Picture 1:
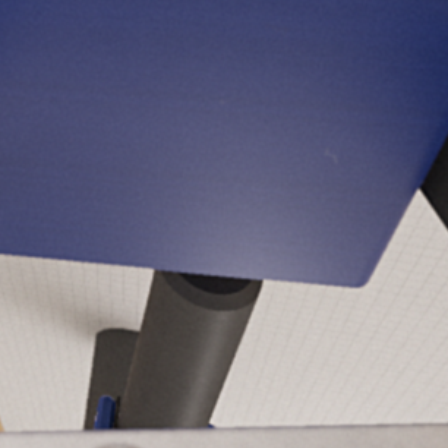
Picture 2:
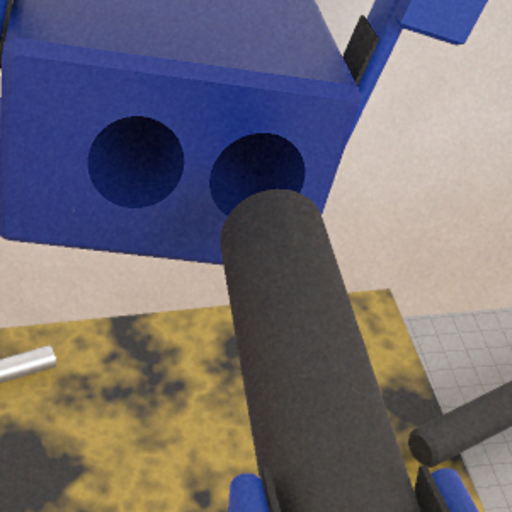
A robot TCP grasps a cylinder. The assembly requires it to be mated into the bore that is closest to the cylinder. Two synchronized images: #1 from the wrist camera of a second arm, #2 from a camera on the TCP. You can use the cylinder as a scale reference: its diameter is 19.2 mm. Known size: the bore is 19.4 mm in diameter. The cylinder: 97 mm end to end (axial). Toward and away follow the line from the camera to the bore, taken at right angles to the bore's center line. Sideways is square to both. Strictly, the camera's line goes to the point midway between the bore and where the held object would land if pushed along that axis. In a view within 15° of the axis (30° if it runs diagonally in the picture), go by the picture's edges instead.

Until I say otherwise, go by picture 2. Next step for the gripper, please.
It's lined up and straight, so push it straight in.
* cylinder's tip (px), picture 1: [211, 259]
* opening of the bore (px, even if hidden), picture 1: [234, 186]
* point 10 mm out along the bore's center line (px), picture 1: [222, 224]
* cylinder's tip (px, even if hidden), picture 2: [270, 231]
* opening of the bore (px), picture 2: [257, 179]
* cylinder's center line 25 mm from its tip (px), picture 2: [290, 310]
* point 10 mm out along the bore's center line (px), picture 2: [263, 204]
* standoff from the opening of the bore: 20 mm
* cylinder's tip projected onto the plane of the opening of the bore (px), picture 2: [257, 179]
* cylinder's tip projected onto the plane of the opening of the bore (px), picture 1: [234, 187]
